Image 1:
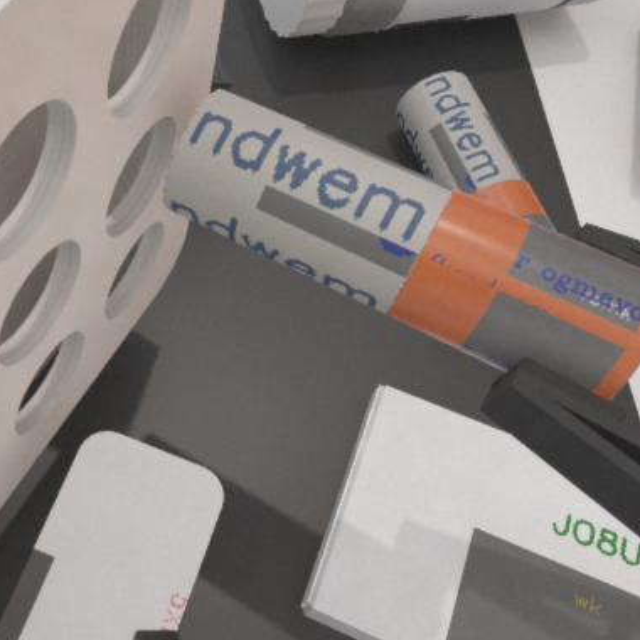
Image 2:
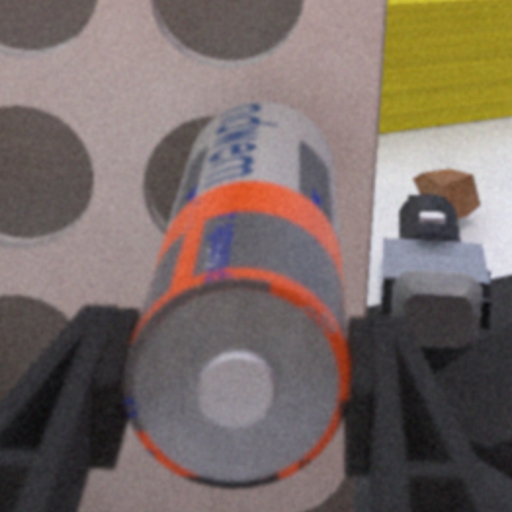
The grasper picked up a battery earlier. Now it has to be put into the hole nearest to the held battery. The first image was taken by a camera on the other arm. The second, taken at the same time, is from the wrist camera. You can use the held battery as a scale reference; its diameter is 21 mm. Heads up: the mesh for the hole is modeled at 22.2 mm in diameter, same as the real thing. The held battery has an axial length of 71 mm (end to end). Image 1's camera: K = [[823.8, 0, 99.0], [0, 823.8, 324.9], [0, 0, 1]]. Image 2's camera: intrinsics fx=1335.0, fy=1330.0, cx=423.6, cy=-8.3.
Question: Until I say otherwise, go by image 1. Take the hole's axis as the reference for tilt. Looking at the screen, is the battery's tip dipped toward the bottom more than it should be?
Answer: Yes
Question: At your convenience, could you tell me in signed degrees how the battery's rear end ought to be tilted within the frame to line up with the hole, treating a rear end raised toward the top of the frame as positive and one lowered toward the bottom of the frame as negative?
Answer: -2°
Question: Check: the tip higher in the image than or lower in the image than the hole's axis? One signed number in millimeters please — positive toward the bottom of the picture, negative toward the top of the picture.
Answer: -7.9
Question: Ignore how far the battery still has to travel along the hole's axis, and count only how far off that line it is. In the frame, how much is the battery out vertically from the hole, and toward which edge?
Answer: 7.9 mm, toward the top edge
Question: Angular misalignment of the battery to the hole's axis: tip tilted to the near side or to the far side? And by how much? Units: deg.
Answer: 1° to the far side
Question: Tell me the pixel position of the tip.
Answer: (193,149)
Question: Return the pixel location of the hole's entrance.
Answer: (141,178)
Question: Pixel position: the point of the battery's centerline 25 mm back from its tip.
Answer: (333,213)
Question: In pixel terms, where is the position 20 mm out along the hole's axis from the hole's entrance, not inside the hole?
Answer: (246,232)
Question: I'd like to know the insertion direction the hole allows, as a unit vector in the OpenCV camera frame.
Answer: [-0.83, -0.49, 0.26]
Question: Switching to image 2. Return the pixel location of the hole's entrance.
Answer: (218,187)
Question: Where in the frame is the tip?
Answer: (261,171)
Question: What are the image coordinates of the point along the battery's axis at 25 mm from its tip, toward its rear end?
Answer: (255,228)
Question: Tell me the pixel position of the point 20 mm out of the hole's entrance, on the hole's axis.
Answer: (206,235)
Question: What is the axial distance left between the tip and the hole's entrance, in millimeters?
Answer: 5.8
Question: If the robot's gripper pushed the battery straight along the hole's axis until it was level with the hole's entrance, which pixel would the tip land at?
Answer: (263,159)
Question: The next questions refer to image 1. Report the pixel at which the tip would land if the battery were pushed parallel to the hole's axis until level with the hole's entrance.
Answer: (163,135)
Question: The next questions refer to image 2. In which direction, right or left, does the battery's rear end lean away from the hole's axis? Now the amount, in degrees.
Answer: 1° right
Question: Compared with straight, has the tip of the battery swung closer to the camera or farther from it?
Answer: farther
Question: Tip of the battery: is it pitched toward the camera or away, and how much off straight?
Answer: Away, 2°
